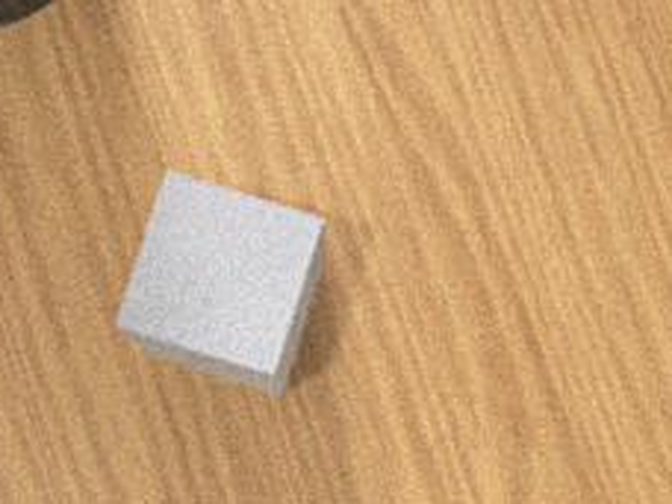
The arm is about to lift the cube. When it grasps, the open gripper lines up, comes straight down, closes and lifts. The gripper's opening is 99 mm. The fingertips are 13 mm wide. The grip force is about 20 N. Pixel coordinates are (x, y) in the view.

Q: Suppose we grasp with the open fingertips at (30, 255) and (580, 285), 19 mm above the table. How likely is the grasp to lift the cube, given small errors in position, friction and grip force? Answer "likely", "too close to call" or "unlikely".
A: likely
